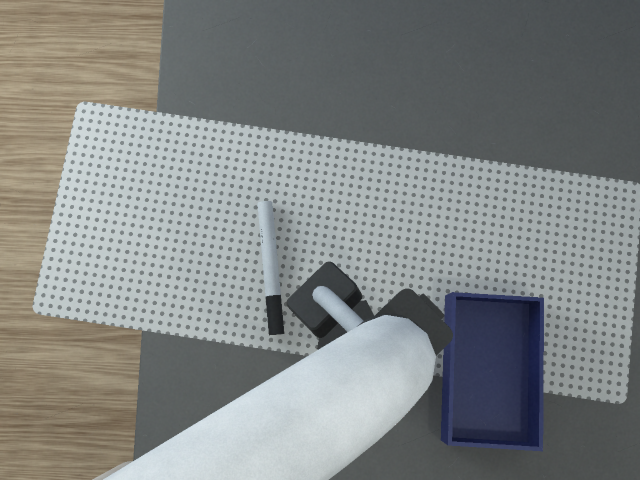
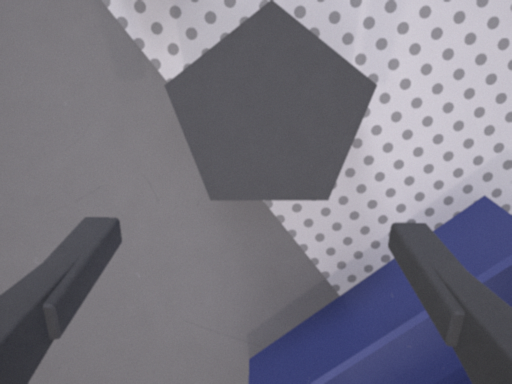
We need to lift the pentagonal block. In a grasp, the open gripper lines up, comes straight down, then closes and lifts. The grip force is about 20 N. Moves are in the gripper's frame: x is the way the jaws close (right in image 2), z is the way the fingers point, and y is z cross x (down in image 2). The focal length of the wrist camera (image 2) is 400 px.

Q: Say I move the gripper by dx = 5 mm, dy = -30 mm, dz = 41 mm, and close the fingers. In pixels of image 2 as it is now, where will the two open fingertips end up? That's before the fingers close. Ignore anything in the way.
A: (162, 104) and (381, 108)

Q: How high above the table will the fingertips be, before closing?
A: 25 mm

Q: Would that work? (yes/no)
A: yes

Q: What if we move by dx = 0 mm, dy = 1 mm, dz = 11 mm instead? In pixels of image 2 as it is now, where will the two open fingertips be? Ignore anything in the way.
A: (132, 216) and (377, 221)

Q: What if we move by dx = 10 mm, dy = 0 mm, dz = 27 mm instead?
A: (172, 196) and (393, 200)

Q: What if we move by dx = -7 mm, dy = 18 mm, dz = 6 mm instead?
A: (113, 271) and (356, 276)

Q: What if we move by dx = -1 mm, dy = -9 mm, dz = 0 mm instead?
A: (113, 204) and (388, 209)

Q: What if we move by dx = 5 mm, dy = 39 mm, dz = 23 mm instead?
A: (163, 292) and (368, 296)
